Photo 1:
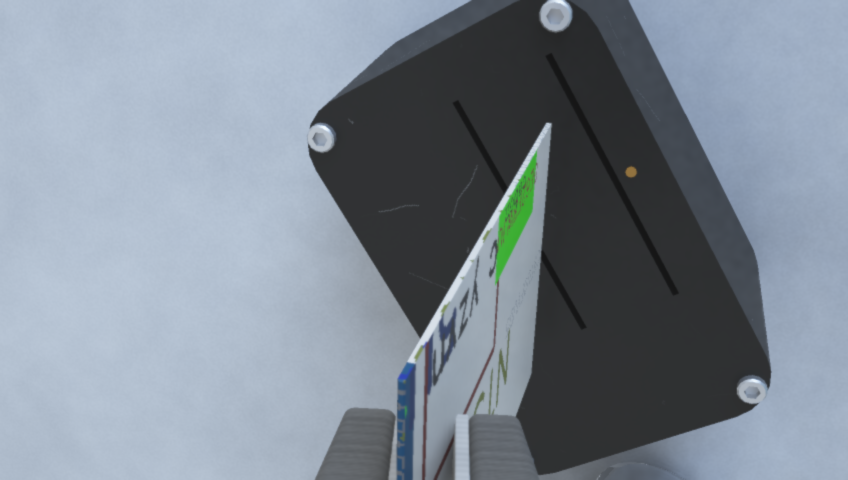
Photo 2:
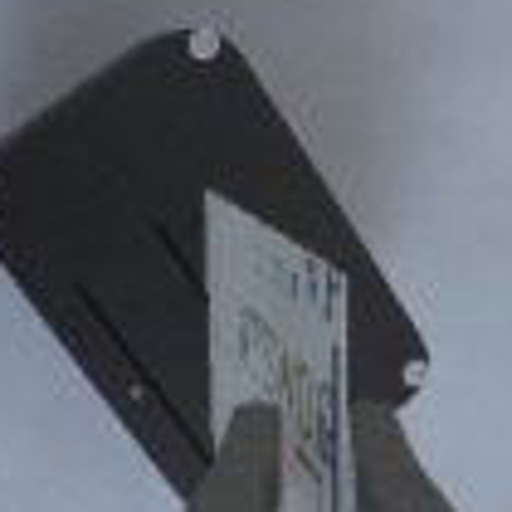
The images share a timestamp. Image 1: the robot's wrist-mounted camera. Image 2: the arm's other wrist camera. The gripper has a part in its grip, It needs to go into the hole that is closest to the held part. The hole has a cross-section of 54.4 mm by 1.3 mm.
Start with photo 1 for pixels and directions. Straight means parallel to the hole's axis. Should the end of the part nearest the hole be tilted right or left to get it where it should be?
left

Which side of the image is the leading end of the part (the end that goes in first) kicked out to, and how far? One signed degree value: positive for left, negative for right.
-3°

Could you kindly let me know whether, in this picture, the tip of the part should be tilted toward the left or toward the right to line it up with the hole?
The tip should be tilted toward the left.

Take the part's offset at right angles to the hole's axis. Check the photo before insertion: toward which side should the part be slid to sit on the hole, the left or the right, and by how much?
The left, 5.5 mm

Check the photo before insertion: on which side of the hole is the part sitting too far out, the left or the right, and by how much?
The right, 5.5 mm

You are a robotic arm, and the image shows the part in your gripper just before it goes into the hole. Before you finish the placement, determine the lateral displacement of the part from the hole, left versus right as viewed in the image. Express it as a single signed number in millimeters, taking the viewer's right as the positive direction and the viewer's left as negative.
+5.5 mm

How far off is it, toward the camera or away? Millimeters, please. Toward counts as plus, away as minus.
-2.4 mm

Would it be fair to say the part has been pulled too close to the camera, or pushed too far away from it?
pushed

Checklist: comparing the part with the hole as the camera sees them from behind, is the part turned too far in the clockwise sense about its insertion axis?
Yes

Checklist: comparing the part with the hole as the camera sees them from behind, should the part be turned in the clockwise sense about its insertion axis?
No

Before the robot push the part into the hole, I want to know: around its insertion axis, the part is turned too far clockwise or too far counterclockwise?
Too far clockwise
